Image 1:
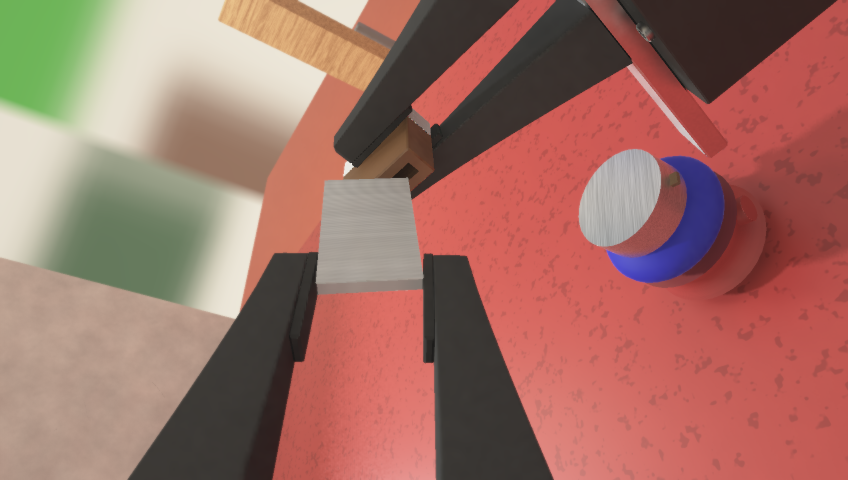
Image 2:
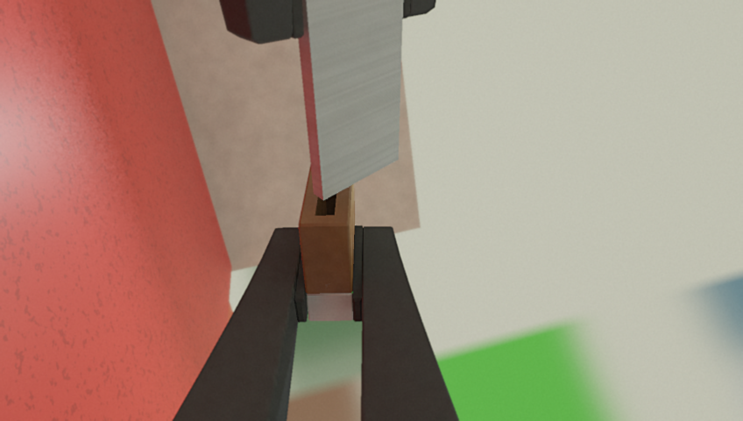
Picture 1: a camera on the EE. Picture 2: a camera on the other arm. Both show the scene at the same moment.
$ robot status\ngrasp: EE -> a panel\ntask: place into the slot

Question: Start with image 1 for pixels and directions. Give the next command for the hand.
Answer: Swing the panel's rear end 3° left and 4° away from the camera, pivoting on its tip. Turn it 47° counterclockwise, as seen from its rear end. Shift the panel 5 mm right and 4 mm away from the camera. Then slide it straight in.

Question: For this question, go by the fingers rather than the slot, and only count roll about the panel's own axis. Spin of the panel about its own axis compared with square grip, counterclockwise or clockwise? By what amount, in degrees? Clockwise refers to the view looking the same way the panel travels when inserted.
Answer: 0°
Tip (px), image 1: [366, 183]
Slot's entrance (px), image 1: [385, 192]
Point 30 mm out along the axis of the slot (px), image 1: [383, 275]
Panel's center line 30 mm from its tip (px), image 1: [369, 260]
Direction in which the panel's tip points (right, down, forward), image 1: [-0.10, -0.58, 0.81]
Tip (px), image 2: [358, 176]
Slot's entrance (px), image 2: [328, 186]
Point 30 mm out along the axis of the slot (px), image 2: [317, 27]
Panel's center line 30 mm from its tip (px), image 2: [353, 17]
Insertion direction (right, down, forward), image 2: [0.01, 0.84, 0.55]
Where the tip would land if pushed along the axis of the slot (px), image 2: [358, 186]
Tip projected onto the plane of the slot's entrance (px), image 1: [367, 178]
